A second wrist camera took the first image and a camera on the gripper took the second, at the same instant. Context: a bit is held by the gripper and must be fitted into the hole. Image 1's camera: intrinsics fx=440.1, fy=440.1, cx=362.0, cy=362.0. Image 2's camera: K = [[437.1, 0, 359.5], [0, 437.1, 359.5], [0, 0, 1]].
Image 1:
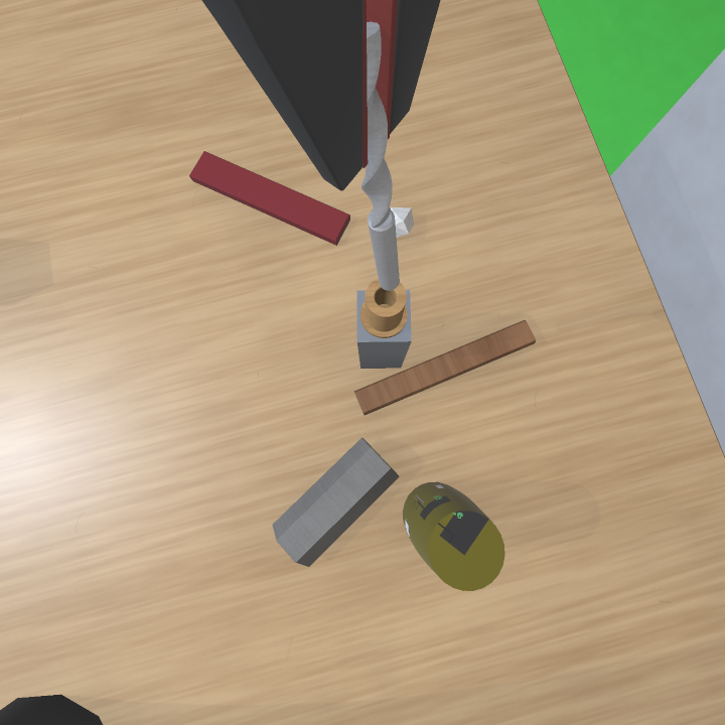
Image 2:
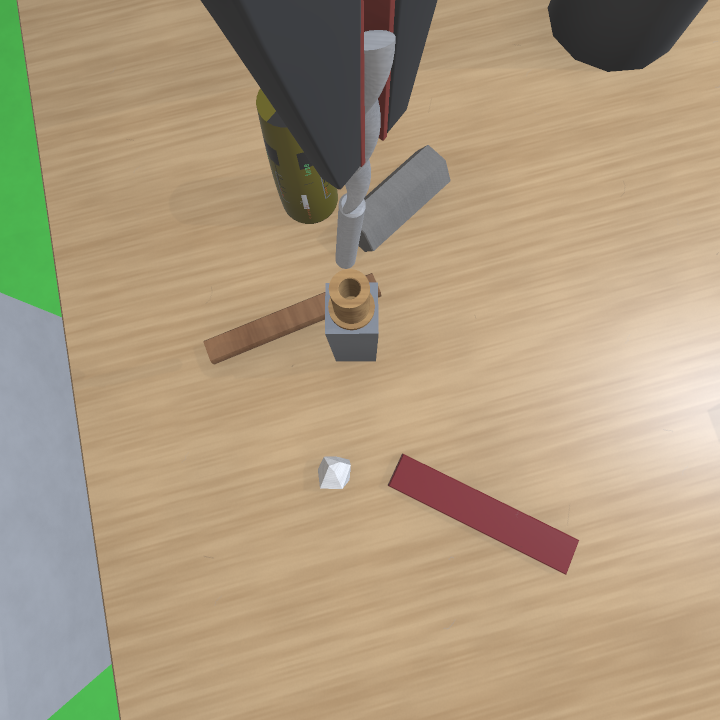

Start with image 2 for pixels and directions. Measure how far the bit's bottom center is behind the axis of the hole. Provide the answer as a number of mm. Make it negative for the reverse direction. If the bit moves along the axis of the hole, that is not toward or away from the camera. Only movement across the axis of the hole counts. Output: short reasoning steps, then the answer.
Image 2: bottom at (345, 259), hole at (349, 288)
Image 1: bottom at (389, 281), hole at (385, 296)
Let g be the gap along the axis, d the offset away from image 2's camera, and s the offset to the right in image 2
s ≈ -0.1 mm
In image 2 it looks 8.6 mm out along the axis: 0.34 g + 0.94 d = 8.6
In image 1 it looks 4.5 mm out along the axis: 0.33 g - 0.92 d - 0.22 s = 4.5
Solving: g = 19.5 mm, d = 2.1 mm
So: 2.1

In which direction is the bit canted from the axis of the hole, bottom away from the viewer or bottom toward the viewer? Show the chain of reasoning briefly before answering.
If it were straight, the bit would be seen about 24° from end-on
It's seen about 21° from end-on
Its rear end leans 24 - 21 = 3° toward the viewer, so its bottom points away from the viewer
So: away

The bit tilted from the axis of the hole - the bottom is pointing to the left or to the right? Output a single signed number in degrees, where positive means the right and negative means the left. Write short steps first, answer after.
Bottom at (345, 259)
50 mm back along its center line: (357, 165)
If it were straight, that would be at (332, 153)
The difference has a component of 23.2 px to the right
At about 5.25 px/mm, that's 23.2 / 5.25 = 4.4 mm
Its rear end leans asin(4.4 / 50) = 5° that way, so its bottom points to the left
So: -5

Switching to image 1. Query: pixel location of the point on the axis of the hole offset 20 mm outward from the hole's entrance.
(388, 274)

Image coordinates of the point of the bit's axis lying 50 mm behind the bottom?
(375, 173)

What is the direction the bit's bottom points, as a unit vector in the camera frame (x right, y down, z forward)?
[0.11, 0.23, 0.97]

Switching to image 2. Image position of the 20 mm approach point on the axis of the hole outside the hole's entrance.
(346, 265)

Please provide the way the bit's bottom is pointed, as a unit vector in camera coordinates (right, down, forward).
[-0.08, 0.13, 0.99]

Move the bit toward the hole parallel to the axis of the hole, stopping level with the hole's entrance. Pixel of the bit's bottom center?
(348, 282)

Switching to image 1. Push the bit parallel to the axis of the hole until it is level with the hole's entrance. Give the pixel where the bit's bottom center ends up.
(386, 302)

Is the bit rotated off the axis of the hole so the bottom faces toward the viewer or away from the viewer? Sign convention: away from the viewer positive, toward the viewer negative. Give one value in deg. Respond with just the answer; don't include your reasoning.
-2

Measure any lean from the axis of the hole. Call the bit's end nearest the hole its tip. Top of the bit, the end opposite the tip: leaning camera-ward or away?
Away
